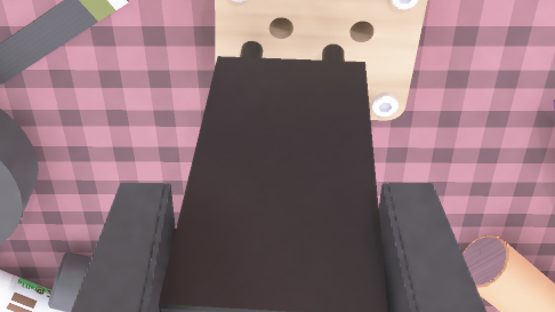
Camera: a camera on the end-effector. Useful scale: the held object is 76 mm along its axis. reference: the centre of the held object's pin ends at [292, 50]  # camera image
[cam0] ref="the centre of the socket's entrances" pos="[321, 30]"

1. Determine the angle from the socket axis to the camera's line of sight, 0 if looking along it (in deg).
30
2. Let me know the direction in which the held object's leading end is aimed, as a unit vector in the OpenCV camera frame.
[0.07, -0.60, 0.80]
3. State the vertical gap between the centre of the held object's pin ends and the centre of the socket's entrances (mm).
2.9
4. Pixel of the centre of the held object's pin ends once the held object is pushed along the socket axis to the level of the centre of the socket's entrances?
[292, 44]
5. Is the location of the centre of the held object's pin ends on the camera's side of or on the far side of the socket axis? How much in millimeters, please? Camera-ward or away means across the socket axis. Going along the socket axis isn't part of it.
3.2 mm to the far side
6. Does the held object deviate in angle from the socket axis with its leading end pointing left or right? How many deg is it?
3° right
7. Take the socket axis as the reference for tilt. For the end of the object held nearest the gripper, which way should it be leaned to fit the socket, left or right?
right
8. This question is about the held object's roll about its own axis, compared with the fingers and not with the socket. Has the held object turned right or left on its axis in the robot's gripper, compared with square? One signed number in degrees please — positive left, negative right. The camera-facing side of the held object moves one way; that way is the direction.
0
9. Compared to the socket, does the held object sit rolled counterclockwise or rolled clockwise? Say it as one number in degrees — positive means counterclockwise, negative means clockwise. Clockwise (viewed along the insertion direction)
2
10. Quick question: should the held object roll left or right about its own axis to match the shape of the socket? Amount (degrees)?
2° right
